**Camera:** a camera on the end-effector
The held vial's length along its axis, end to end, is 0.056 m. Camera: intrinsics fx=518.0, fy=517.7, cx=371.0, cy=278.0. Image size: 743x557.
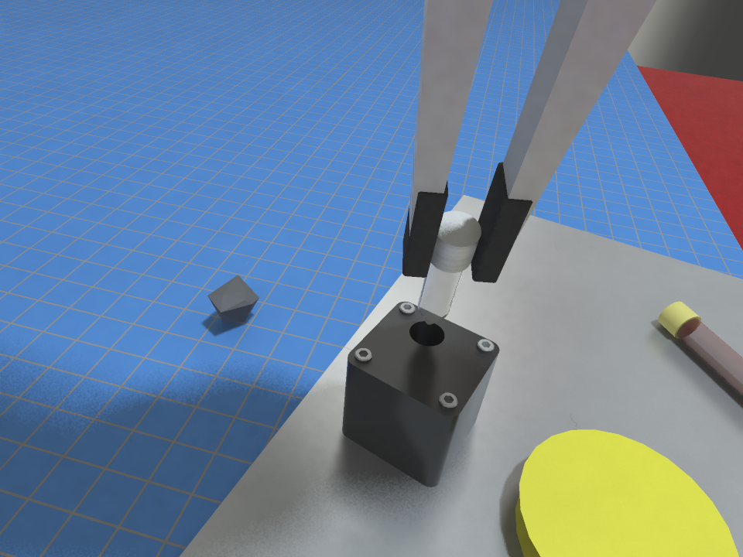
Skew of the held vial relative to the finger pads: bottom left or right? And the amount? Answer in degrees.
0°

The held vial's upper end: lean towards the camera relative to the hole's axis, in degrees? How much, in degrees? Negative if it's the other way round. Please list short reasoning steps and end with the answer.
Bottom at (429, 321)
50 mm back along its center line: (453, 241)
If it were straight, that would be at (451, 213)
The difference has a component of 21.9 px closer to the camera
At about 1.59 px/mm, that's 21.9 / 1.59 = 13.8 mm
Its upper end leans asin(13.8 / 50) = 16° that way, so its bottom points farther from the camera
Answer: +16

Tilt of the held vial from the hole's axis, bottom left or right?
Left
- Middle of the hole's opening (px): (427, 333)
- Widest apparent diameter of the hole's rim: 36 px
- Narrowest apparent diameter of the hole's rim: 24 px
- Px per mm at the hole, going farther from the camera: 1.7
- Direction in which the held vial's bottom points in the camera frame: [-0.07, 0.58, 0.81]
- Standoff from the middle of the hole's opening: 5.5 mm
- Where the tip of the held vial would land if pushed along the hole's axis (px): (427, 331)
